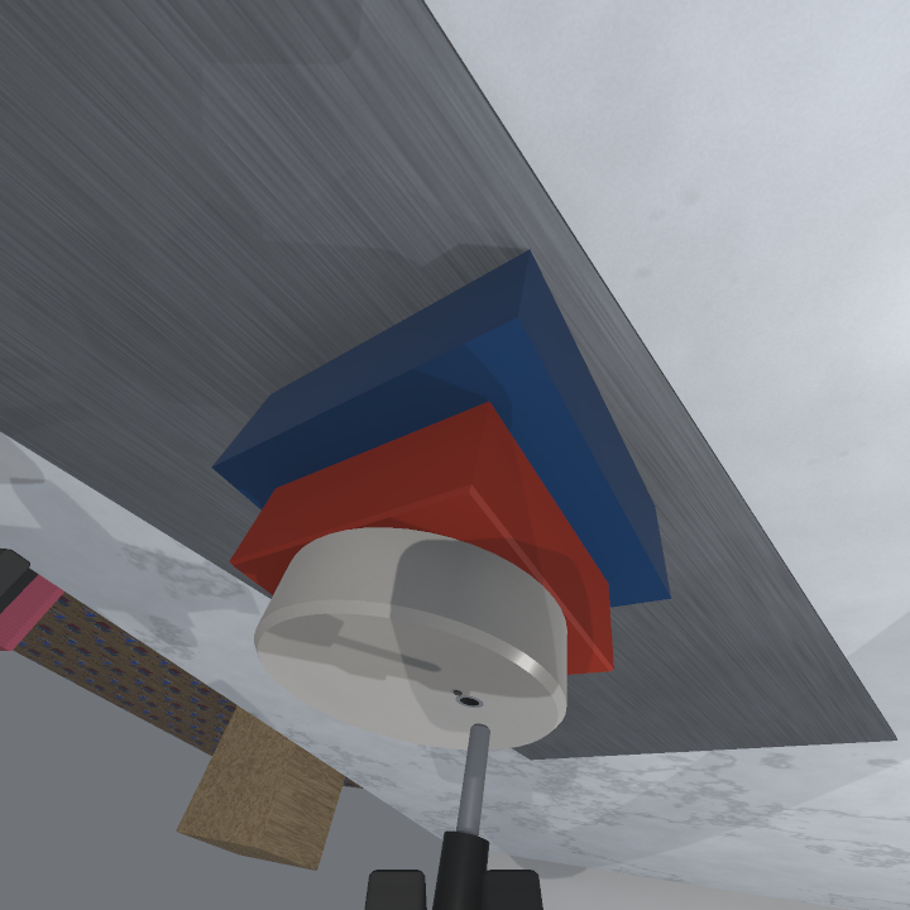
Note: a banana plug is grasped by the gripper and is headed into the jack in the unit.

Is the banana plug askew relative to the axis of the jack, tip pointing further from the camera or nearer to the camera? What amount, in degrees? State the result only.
0°

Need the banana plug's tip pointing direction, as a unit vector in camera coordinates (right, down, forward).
[0.18, -0.67, 0.72]

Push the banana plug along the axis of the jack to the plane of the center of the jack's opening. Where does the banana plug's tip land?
[486, 683]

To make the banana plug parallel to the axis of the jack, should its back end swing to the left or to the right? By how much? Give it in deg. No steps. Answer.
0°

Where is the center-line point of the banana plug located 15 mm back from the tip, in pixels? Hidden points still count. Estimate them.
[469, 816]

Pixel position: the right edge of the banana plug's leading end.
[487, 727]

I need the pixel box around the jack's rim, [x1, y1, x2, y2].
[459, 697, 479, 705]

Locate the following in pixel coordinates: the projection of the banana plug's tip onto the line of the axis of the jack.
[463, 742]

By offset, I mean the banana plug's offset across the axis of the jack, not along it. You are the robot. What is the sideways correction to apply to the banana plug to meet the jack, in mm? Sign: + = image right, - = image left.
-3.2 mm

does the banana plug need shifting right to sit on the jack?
no

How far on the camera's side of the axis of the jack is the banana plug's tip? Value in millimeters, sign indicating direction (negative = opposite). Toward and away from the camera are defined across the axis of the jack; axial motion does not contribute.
11.8

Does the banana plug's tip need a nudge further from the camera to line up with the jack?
Yes

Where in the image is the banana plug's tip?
[480, 726]

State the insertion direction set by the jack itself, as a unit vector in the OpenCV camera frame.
[0.18, -0.67, 0.72]

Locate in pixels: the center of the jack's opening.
[469, 701]

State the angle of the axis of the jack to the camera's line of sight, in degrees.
70

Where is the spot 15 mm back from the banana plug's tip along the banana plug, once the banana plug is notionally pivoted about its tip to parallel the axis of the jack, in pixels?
[469, 816]

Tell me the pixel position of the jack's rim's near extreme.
[469, 697]

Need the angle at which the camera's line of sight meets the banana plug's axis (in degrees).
72
